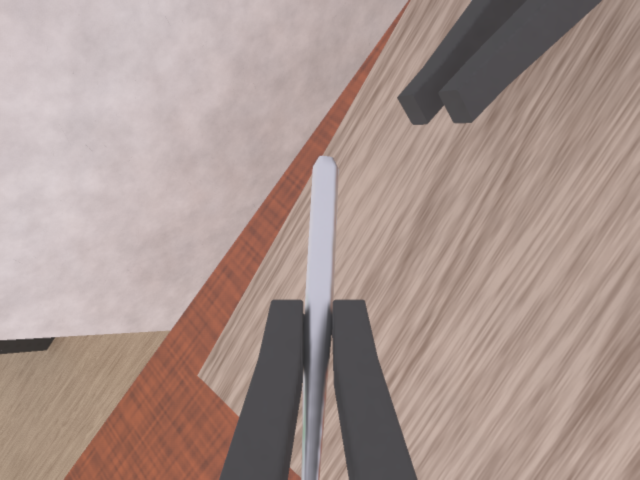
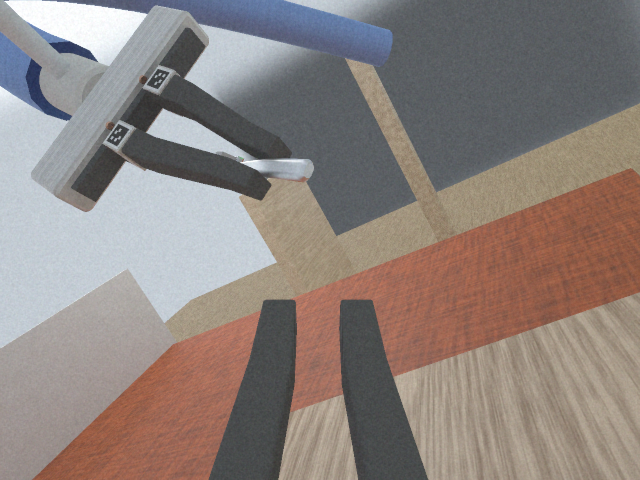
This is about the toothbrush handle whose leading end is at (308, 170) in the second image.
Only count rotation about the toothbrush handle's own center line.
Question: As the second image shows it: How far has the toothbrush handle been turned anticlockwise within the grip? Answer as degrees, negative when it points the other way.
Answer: 13

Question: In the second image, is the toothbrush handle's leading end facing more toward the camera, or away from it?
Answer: Toward

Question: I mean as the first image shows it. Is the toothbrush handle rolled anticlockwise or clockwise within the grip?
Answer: Clockwise
